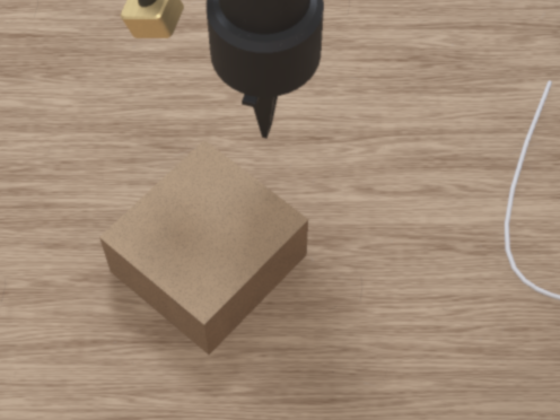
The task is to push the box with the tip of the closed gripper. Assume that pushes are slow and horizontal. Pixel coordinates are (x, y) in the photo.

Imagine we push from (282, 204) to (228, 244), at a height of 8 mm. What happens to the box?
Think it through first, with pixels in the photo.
In the photo, it goes mostly left.
The center of mass is at (206, 246). Projected to the push's height, it's at (208, 259).
The push's line passes through the center of mass.
Pushing left, through the center of mass, slides it with almost no turn.
Answer: It slides along with almost no turn.
